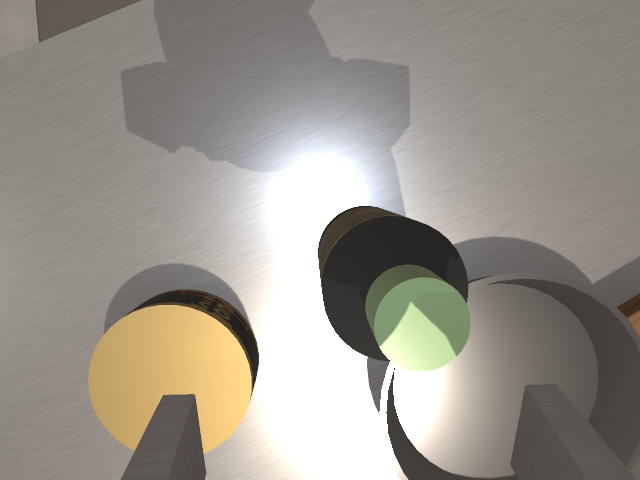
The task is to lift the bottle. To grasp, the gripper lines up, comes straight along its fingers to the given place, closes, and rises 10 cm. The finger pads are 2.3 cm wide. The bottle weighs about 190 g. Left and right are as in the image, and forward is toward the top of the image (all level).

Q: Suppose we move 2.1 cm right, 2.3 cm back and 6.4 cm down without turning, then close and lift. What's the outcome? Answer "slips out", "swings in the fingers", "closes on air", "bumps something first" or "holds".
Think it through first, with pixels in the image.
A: Open fingertips: (302, 398) and (493, 393)
Their height above the table: 10.7 cm
Way in: clear.
Between the pads: nothing. They close 0.8 cm short of it.
Answer: closes on air
